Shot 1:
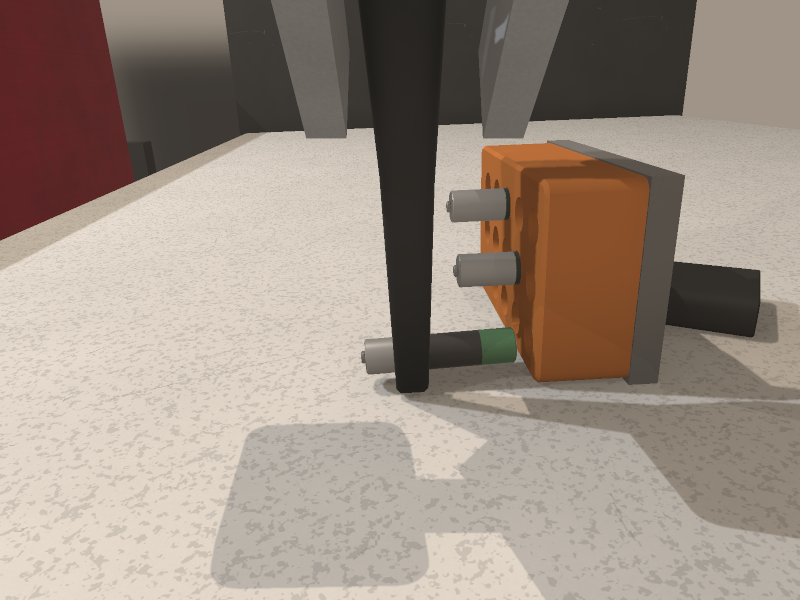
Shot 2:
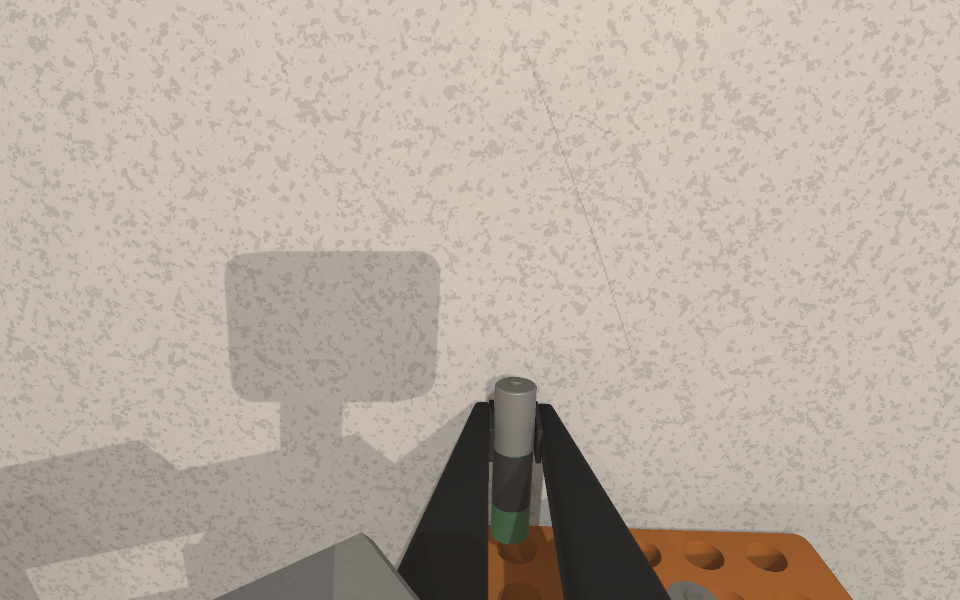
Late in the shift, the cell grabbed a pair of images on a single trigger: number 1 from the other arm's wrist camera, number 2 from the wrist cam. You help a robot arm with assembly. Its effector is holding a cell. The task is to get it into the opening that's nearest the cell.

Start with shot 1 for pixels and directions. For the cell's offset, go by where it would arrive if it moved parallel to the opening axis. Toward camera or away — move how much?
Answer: 2 mm away from the camera.

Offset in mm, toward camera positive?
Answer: 2 mm

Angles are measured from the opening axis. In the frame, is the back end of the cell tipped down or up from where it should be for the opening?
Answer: down

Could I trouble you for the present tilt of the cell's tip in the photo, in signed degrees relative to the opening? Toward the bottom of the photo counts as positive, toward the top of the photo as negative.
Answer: -2°

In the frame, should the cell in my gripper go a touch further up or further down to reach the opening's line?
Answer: up

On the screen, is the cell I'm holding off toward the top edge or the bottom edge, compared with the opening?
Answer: bottom

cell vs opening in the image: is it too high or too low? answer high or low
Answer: low
